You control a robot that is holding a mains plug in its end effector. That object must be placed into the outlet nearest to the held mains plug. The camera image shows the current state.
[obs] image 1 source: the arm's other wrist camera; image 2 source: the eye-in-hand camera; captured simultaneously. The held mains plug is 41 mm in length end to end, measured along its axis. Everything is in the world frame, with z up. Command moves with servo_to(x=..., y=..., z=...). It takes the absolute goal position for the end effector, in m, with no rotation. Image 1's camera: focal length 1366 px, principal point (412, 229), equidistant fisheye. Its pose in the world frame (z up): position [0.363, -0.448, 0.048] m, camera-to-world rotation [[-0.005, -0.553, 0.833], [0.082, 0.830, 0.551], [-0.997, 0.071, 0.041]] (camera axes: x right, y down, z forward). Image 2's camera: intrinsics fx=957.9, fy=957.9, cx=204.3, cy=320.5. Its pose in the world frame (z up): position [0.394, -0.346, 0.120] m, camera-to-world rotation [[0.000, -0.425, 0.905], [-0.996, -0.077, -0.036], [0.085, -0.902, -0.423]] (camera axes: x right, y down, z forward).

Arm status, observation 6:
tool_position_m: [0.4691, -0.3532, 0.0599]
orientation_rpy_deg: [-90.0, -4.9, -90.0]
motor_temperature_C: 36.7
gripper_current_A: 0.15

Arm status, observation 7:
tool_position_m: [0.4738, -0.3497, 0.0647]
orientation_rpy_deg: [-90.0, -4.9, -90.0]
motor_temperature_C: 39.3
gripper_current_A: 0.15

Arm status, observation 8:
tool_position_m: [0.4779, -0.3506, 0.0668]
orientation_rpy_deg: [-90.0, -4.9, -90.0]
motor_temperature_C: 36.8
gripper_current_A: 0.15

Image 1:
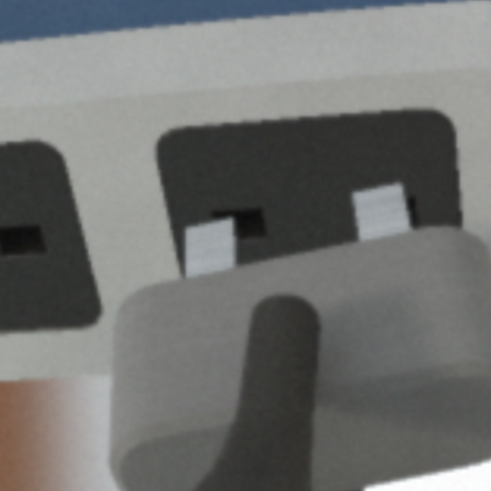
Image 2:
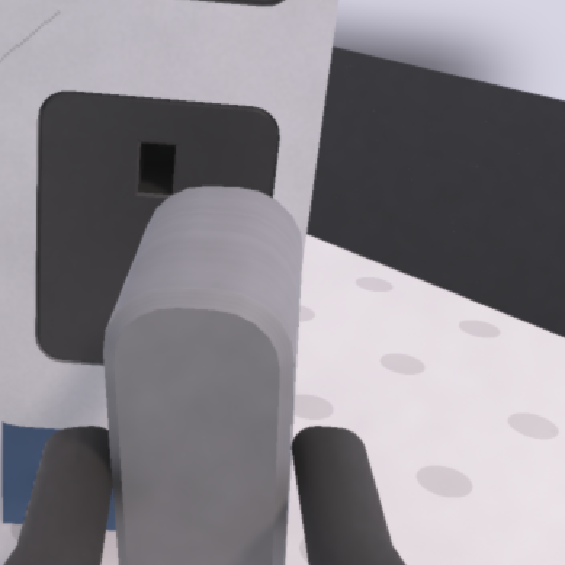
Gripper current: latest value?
0.15 A
